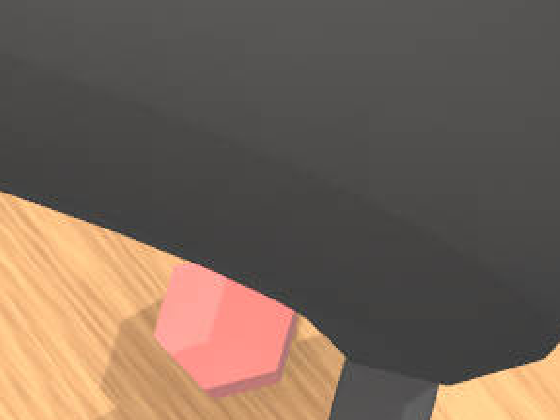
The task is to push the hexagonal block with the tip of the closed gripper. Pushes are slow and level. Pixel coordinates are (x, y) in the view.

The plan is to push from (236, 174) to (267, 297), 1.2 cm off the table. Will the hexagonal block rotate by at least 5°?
Yes.

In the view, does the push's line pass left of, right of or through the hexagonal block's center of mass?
Right of it
